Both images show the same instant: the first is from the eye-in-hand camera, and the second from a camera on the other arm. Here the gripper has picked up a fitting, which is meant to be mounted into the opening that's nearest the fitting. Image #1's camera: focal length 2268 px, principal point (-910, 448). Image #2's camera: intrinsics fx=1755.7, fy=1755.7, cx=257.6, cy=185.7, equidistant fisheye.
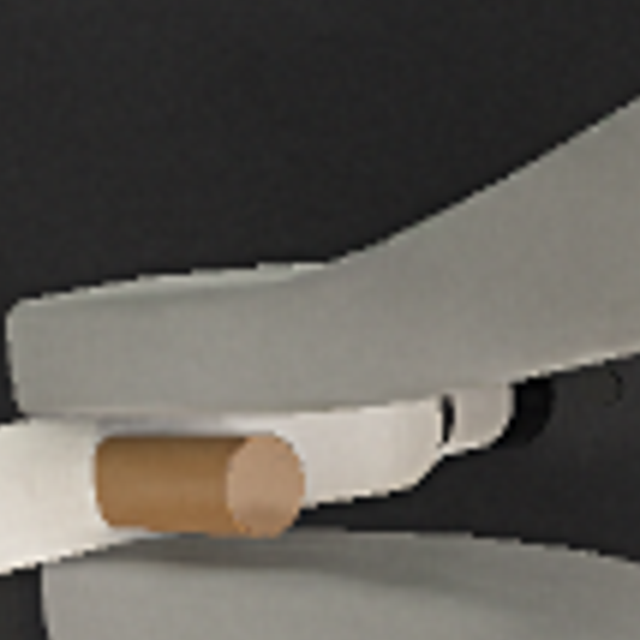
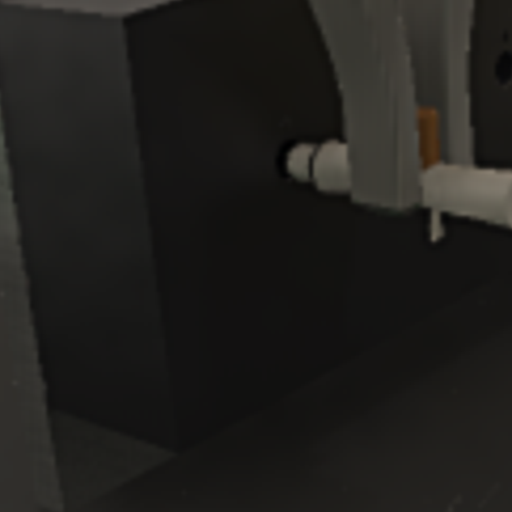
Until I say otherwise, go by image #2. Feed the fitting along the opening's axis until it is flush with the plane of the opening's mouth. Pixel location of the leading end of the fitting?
(289, 159)
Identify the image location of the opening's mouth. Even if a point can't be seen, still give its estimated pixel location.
(289, 159)
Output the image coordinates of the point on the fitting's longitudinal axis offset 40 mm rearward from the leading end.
(502, 197)
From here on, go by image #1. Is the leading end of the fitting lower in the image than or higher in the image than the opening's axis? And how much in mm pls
0.0 mm
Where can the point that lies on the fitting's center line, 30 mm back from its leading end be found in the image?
(15, 495)
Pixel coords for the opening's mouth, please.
(496, 388)
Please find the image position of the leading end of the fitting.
(466, 395)
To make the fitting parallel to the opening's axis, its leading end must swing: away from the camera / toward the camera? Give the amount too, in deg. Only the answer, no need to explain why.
0°
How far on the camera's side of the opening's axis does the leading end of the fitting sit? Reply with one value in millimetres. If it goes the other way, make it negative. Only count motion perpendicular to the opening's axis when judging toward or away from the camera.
0.0
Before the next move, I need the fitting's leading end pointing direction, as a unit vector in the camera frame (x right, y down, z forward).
[0.93, -0.17, 0.31]
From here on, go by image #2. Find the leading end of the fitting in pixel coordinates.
(299, 161)
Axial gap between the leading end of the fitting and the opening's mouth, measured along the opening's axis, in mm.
2.2 mm
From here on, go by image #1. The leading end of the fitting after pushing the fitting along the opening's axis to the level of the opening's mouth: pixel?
(496, 388)
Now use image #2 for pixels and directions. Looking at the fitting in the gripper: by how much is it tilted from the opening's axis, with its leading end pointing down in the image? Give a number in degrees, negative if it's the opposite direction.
0
